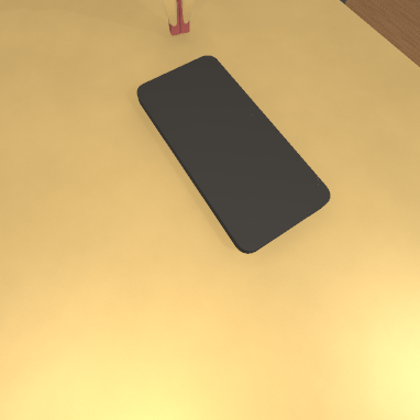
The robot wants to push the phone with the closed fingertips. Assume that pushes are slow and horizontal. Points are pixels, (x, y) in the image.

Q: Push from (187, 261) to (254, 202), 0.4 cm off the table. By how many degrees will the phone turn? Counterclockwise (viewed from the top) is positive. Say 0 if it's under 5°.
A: 19
